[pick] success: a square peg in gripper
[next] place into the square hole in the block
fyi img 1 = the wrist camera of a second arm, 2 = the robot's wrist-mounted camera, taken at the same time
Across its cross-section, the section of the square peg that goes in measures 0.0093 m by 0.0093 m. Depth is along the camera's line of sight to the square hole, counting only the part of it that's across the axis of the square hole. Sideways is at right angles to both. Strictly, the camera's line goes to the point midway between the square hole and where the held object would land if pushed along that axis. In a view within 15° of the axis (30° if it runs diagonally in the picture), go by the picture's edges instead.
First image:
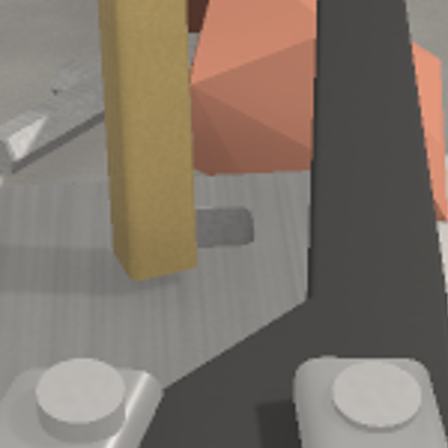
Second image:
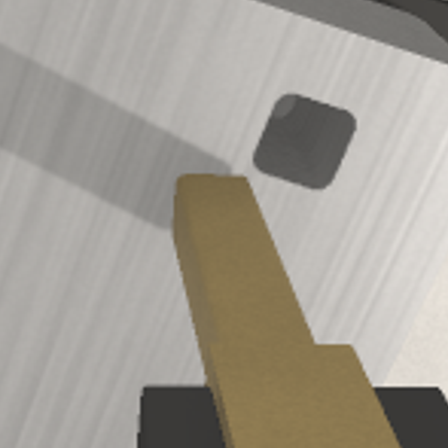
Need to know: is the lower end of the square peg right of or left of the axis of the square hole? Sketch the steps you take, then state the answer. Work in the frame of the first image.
Leading end at [154, 257], square hole at [214, 226]
Gap along the axis ≈ 2.4 mm
Pushed straight in, it lands at [155, 273]
Its miss has a component of 60.6 px left
Scale that way ≈ 7.46 px/mm
Offset = 60.6 / 7.46 = 8.1 mm
So: Left

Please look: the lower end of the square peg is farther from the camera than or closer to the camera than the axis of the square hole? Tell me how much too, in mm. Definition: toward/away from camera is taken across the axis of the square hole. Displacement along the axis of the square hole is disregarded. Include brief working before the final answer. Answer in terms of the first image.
The first image: leading end at [154, 257], square hole at [214, 226]
The second image: leading end at [210, 209], square hole at [304, 142]
Let g be the gap along the axis, d the offset away from the first image's camera, and s the offset to the right in the first image
s ≈ -8.1 mm
In the first image it looks -3.7 mm out along the axis: 0.86 g + 0.5 d + 0.01 s = -3.7
In the second image it looks -14.0 mm across the axis (right is positive): 0.78 d + 0.63 s = -14.0
Solving: g = 2.4 mm, d = -11.4 mm
So: 11.4 mm closer

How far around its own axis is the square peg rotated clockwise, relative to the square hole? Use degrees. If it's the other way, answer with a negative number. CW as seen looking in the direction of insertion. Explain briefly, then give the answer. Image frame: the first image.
Across its leading end, its midline runs from [121, 264] to [188, 249]
Matched to the square hole, that would run from [119, 259] to [190, 255]
So it's rolled about 18° counterclockwise
So: -18

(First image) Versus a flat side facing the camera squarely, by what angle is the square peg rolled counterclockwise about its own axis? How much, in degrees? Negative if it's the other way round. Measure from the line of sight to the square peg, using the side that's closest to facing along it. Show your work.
Across its leading end, its midline runs from [121, 264] to [188, 249]
Square to the camera, that would run from [119, 259] to [190, 255]
So it's rolled about 17° counterclockwise
So: 17
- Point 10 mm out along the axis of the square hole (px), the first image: [211, 161]
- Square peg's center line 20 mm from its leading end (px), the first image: [147, 120]
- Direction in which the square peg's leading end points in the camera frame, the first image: [0.04, 0.93, 0.38]
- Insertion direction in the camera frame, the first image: [0.04, 0.93, 0.38]
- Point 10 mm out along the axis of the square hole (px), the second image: [317, 165]
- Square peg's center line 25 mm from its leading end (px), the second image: [232, 279]
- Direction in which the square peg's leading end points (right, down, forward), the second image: [0.07, -0.42, 0.91]
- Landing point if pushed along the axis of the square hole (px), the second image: [208, 203]
